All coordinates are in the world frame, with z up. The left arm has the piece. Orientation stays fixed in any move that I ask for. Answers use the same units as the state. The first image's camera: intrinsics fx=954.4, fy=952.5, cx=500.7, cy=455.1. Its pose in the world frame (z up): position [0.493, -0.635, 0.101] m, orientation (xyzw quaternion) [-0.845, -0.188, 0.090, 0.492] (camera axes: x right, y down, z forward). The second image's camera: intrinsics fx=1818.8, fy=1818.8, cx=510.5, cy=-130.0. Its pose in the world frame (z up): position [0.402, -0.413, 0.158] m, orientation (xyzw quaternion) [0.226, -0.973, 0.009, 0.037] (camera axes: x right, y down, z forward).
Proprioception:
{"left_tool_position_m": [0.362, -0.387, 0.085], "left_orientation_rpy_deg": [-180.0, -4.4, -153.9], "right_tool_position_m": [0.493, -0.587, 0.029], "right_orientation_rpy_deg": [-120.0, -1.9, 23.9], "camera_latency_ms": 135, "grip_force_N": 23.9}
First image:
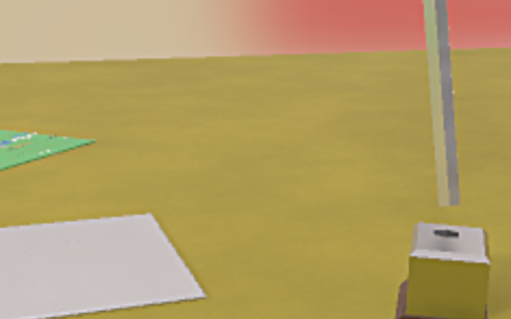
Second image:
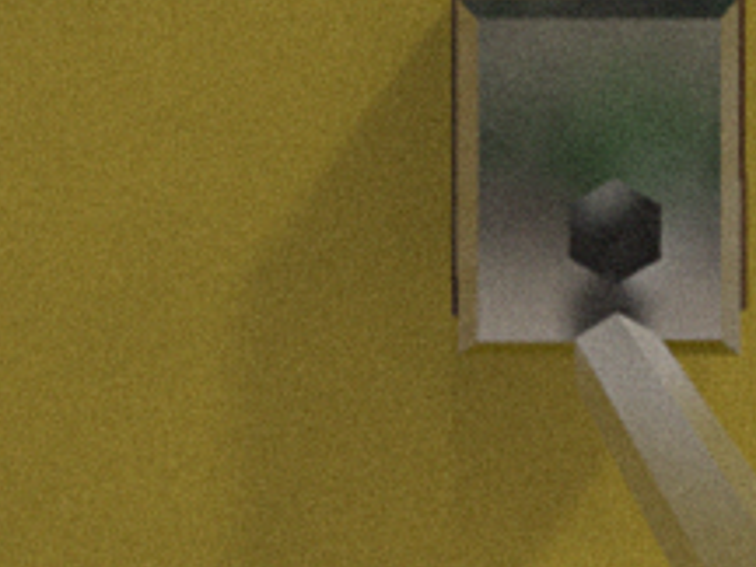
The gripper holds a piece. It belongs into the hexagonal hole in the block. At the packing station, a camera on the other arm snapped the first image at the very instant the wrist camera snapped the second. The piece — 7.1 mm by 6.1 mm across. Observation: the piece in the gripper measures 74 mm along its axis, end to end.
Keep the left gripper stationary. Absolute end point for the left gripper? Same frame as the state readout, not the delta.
[0.362, -0.387, 0.085]

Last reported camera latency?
135 ms
